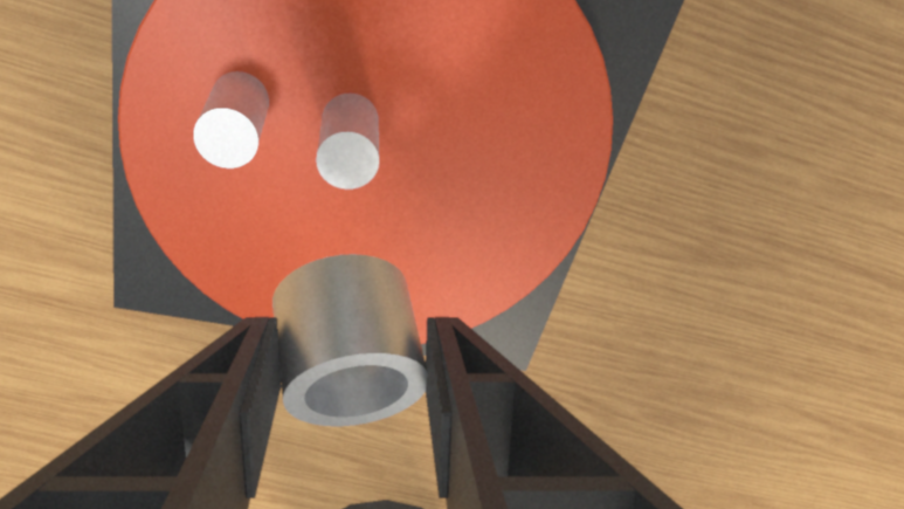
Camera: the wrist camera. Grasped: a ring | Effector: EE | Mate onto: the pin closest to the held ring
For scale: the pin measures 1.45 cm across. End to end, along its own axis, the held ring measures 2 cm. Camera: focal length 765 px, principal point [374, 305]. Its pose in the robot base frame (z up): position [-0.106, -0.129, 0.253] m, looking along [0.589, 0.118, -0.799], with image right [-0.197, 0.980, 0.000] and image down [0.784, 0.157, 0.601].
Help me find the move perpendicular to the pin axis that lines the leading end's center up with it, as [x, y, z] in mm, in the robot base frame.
[-2.7, -0.5, 0.0]

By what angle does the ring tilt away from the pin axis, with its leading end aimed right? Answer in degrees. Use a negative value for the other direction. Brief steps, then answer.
Leading end at [340, 295]
20 mm back along its center line: [356, 391]
If it were straight, that would be at [335, 369]
The difference has a component of 22.5 px right
At about 6.06 px/mm, that's 22.5 / 6.06 = 3.7 mm
Its tail end leans asin(3.7 / 20) = 11° that way, so its leading end points left
Final answer: -11

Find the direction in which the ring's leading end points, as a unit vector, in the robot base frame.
[-0.28, -0.22, -0.93]

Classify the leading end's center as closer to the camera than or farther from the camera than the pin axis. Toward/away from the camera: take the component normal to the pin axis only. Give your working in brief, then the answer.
Leading end at [340, 295], pin at [347, 161]
Gap along the axis ≈ 49.2 mm
Pushed straight on, it lands at [347, 171]
Its miss has a component of 10.6 px farther from the camera
Scale that way ≈ 3.89 px/mm
Offset = 10.6 / 3.89 = 2.7 mm
Final answer: Farther

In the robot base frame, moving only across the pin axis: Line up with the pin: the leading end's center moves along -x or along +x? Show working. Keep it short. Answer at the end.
Move right ≈ -0.2 mm, along [-0.12, 0.99, 0.00]
Move farther from the camera ≈ -2.7 mm, along [0.99, 0.12, 0.00]
x: -0.2 × -0.12 + -2.7 × 0.99 = -2.6 mm
Final answer: -x

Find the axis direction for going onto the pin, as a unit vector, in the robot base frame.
[0.00, 0.00, -1.00]

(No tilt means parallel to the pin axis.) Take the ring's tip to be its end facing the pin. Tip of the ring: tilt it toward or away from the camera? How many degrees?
Away, 18°

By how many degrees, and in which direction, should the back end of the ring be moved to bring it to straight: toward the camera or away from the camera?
18°, toward the camera

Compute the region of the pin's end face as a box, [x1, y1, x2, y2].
[316, 132, 378, 188]

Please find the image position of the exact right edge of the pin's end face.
[378, 163]

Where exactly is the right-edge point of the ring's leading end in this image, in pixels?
[406, 289]

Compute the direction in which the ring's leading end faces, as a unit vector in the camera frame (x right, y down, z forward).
[-0.16, -0.81, 0.56]
